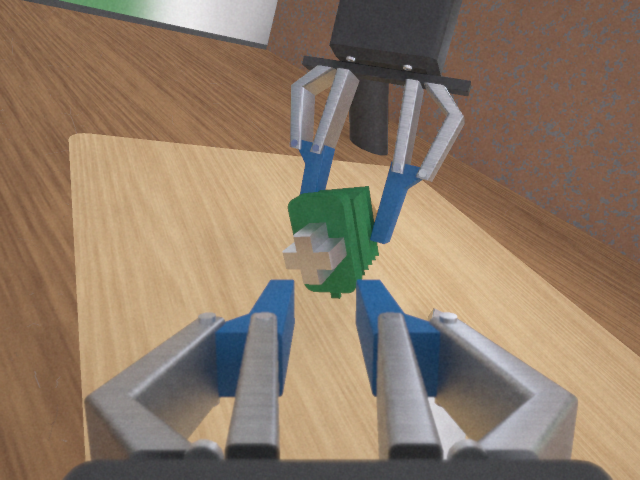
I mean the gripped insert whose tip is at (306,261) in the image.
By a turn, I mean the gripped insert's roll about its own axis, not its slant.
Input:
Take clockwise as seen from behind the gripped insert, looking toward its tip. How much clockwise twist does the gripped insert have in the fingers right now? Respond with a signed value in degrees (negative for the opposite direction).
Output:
+19
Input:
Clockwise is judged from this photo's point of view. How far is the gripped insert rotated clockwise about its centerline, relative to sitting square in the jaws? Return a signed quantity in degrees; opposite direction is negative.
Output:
-19
